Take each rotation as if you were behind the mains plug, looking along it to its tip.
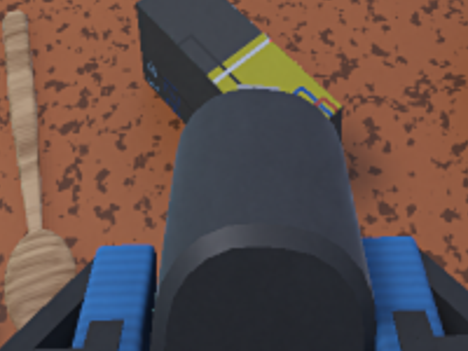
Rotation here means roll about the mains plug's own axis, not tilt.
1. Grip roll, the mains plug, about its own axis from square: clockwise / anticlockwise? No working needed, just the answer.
Clockwise

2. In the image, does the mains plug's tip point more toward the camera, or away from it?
Away
